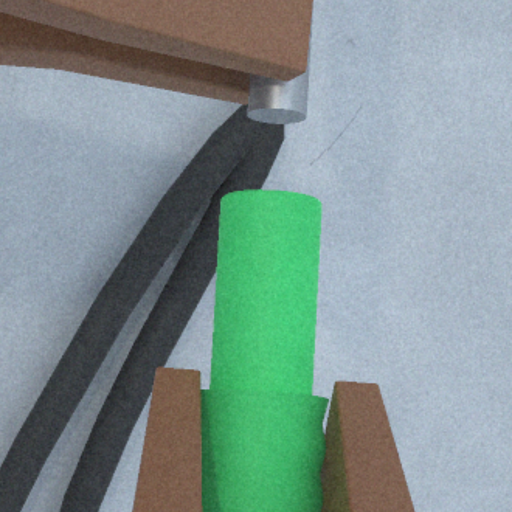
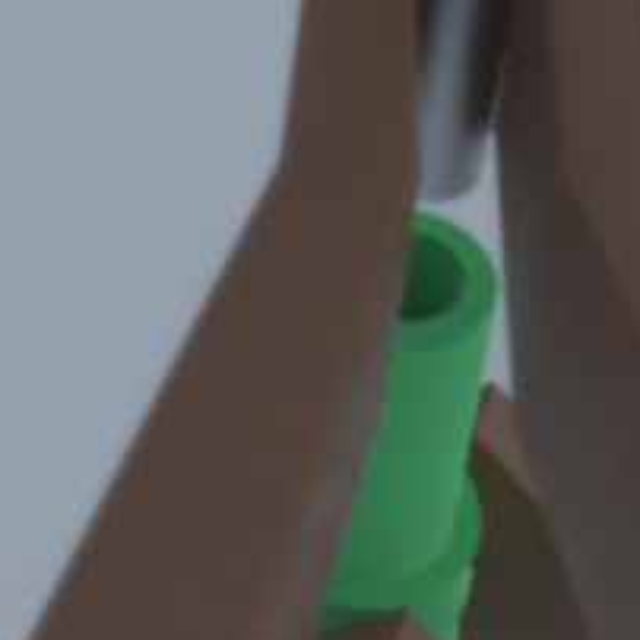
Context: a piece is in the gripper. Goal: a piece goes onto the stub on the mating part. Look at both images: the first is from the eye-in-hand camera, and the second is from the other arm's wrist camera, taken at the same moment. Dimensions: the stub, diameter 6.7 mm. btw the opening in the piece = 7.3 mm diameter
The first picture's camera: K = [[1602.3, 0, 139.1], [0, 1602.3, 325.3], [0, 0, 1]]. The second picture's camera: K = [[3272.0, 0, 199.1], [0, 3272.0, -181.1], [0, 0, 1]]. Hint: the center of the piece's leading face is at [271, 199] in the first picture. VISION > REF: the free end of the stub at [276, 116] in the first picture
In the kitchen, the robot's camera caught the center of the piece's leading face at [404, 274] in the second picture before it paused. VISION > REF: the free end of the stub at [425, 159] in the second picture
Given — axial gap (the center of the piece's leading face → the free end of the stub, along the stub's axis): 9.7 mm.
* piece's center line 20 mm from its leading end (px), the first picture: [261, 376]
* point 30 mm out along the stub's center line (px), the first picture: [260, 378]
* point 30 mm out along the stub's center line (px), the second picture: [369, 494]
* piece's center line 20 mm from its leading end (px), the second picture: [366, 488]
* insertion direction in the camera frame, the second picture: [0.07, -0.77, -0.64]
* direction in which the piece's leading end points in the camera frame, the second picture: [0.08, -0.76, -0.64]
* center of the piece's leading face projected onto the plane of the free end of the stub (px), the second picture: [423, 159]
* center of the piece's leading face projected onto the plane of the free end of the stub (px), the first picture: [276, 116]
